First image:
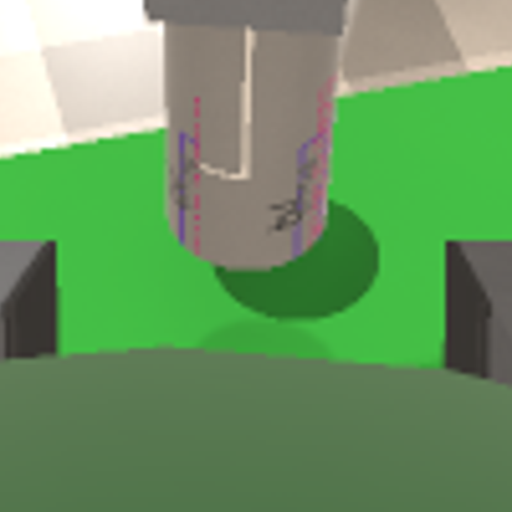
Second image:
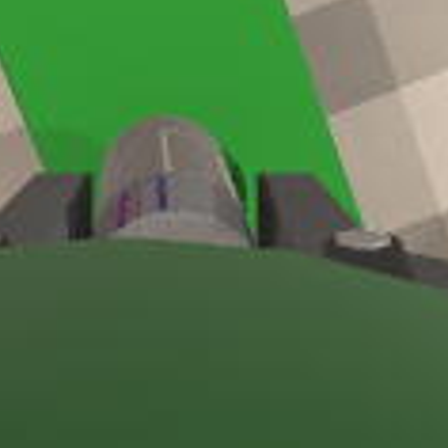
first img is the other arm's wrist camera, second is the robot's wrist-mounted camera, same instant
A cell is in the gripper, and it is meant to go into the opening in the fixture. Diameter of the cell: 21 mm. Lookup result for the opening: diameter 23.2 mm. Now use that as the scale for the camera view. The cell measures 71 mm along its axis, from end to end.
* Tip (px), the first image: (246, 212)
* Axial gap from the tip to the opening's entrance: 11.8 mm
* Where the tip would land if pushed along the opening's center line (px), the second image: (164, 163)
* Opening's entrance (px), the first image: (295, 255)

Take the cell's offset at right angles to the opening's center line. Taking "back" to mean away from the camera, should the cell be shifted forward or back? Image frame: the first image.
back

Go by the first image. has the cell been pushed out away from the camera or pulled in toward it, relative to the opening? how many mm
pulled in toward the camera, 3.0 mm
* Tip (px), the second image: (164, 175)
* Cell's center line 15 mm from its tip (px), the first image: (249, 129)
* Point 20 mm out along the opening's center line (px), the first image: (300, 153)
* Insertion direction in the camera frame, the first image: [-0.01, 0.61, 0.79]
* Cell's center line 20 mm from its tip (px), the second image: (167, 202)
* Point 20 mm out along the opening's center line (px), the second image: (186, 224)
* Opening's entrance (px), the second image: (184, 199)

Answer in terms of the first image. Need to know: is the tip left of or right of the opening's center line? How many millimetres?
6.8 mm left

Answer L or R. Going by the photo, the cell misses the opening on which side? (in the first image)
L
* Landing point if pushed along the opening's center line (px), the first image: (245, 270)
